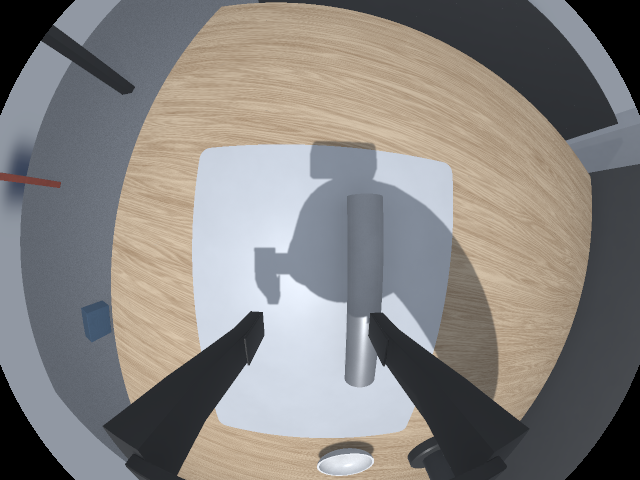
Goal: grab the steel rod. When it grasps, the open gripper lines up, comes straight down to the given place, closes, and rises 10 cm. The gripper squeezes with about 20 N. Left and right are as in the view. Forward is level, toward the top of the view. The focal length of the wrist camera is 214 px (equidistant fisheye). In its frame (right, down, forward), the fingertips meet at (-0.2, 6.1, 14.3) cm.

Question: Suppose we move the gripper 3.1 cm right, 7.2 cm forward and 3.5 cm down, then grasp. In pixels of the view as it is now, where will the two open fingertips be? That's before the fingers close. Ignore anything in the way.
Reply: (307, 223) and (396, 225)

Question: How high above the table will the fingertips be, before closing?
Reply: 1.1 cm

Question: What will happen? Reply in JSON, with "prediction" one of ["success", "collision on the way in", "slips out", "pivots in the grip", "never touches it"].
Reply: {"prediction": "pivots in the grip"}
